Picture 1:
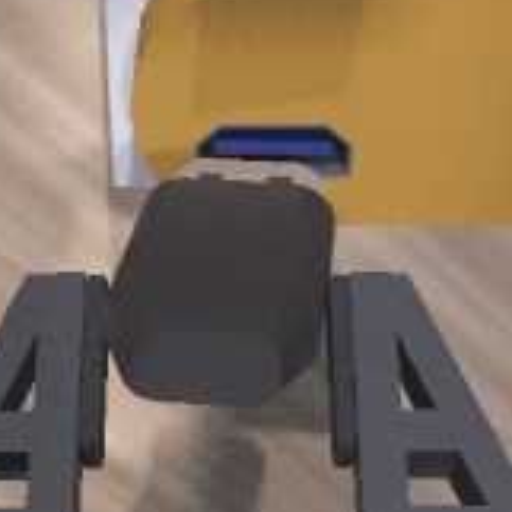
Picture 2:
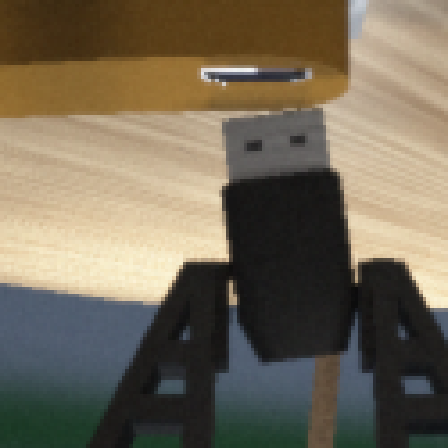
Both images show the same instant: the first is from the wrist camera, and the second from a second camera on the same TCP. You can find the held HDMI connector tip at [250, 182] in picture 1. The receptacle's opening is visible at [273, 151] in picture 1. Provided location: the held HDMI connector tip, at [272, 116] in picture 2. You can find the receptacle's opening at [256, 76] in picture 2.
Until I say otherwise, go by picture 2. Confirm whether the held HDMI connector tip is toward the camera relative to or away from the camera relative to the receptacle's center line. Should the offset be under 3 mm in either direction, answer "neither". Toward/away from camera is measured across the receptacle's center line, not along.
neither
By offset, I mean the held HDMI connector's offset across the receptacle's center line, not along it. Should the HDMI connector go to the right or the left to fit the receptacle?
It should go to the left.
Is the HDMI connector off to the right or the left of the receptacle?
It's off to the right.
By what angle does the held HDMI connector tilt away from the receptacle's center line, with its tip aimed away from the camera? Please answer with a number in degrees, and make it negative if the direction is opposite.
-3
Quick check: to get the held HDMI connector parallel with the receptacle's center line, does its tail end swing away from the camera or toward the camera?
toward
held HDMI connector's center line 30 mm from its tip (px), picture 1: [206, 342]
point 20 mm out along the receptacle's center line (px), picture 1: [281, 257]
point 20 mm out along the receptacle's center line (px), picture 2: [254, 214]
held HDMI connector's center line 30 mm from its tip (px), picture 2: [300, 330]
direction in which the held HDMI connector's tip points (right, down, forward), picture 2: [-0.13, -0.99, 0.00]
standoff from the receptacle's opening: 6.1 mm
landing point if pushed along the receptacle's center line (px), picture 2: [272, 75]
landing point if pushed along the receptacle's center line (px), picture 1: [249, 152]
